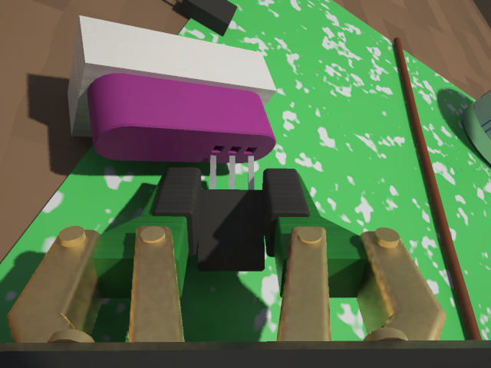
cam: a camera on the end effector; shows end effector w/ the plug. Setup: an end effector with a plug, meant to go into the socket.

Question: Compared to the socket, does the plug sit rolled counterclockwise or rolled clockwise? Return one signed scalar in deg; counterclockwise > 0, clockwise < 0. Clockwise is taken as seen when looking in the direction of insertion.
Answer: 27
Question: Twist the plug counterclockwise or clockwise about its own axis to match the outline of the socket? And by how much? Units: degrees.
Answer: Clockwise, 27°
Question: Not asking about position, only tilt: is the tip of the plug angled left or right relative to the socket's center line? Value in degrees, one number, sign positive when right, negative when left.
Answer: 16
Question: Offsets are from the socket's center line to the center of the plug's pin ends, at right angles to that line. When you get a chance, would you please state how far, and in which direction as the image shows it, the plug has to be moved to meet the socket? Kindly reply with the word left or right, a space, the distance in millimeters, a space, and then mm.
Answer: right 1.2 mm
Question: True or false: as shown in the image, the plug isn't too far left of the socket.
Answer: False
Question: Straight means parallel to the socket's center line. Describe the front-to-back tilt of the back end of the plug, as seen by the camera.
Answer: Leaning away from the camera
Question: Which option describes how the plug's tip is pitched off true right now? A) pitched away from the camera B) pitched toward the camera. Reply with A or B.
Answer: B
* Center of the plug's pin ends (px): (232, 156)
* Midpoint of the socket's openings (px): (234, 150)
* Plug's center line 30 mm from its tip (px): (231, 269)
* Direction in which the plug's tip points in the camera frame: [0.00, -0.96, 0.29]
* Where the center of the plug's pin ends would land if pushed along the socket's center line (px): (230, 151)
